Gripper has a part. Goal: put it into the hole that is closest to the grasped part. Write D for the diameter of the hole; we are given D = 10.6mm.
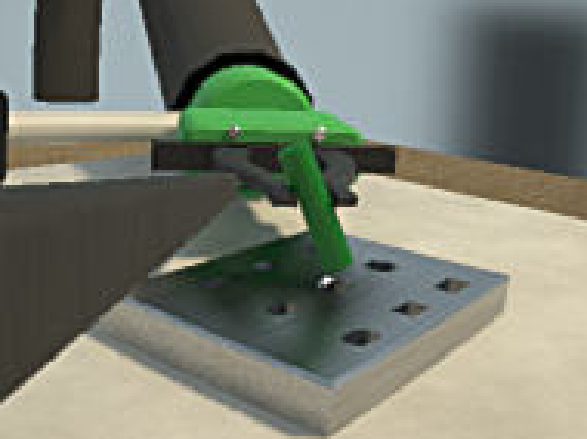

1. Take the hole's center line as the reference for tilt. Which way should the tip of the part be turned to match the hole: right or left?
Left
